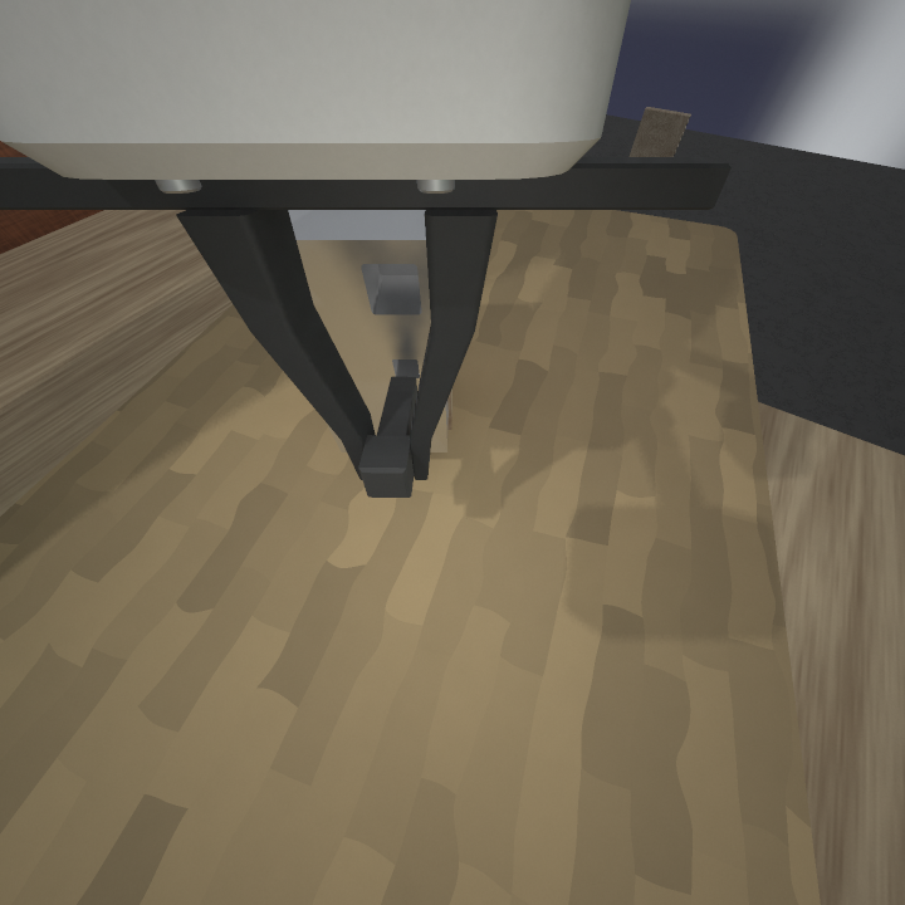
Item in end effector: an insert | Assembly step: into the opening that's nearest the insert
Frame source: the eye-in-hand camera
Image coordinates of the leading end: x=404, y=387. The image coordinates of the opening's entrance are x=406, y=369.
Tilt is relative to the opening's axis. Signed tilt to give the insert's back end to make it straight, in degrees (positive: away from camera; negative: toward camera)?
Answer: +11°

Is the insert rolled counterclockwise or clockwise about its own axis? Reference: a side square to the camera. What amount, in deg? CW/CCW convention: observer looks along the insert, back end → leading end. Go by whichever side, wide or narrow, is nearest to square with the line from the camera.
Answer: counterclockwise, 16°

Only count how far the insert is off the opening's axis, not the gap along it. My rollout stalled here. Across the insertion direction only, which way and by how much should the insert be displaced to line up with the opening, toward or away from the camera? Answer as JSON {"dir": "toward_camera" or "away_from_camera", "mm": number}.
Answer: {"dir": "toward_camera", "mm": 1.4}

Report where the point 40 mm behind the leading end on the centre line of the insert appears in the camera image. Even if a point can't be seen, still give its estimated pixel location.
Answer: x=389, y=468

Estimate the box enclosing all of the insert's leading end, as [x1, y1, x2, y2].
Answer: [390, 376, 418, 397]

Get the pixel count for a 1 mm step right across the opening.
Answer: 2.7

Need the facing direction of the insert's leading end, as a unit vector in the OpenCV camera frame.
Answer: [0.01, -0.74, 0.67]

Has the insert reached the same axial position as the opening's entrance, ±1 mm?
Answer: no

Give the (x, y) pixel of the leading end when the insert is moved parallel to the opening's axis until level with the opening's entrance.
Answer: x=406, y=372

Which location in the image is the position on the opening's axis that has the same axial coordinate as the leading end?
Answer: x=404, y=384
